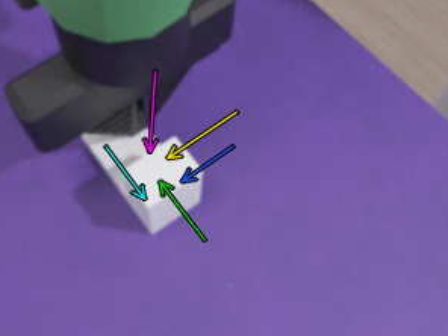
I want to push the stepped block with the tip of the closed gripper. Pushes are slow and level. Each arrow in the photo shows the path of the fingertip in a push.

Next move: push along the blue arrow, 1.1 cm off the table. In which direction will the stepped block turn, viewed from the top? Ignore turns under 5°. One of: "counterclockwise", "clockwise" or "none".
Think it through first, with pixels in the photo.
The push goes from [232, 146] to [182, 181].
In the photo, it goes mostly left.
The center of mass is at [151, 176]. Projected to the push's height, it's at [152, 181].
The push's line passes below the center of mass.
Pushing left, below the center of mass, turns it clockwise.
Answer: clockwise
